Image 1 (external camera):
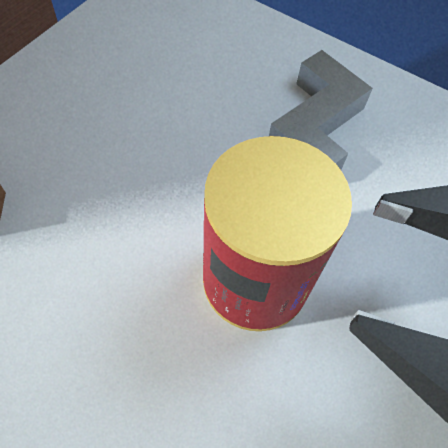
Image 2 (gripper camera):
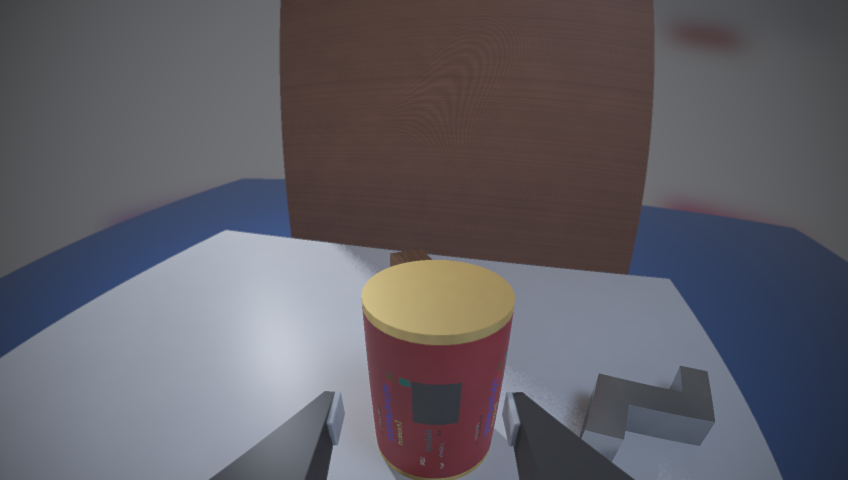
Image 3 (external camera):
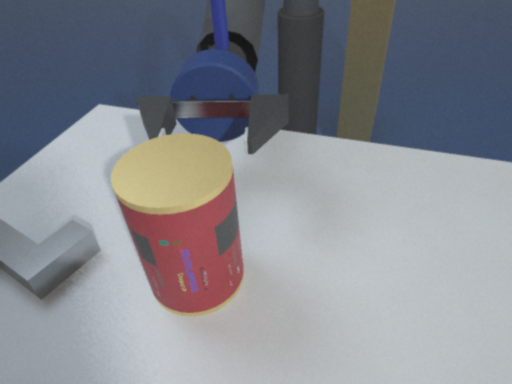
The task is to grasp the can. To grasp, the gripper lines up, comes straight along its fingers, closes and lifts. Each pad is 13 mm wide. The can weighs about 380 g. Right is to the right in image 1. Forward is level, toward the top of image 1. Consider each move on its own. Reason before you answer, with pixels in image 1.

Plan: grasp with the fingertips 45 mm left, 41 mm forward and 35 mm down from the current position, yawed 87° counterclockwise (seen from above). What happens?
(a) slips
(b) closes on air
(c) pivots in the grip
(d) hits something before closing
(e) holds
Open fingertips: [220, 203] and [317, 238]
Their height above the table: 52 mm
Way in: the body of the gripper hits the Z-shaped steel part at [320, 56].
Answer: d

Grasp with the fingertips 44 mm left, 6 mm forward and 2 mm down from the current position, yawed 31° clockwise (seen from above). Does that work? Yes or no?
Open fingertips: [236, 283] and [323, 214]
Their height above the table: 85 mm
Way in: a finger hits the can at [341, 221].
Answer: No

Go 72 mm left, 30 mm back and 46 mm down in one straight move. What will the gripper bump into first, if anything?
Path of the gripper's tip: [366, 258] to [224, 337]
Height above the table: 87 mm to 41 mm
After 28 mm, a finger hits the can at [330, 239].
Answer: The can
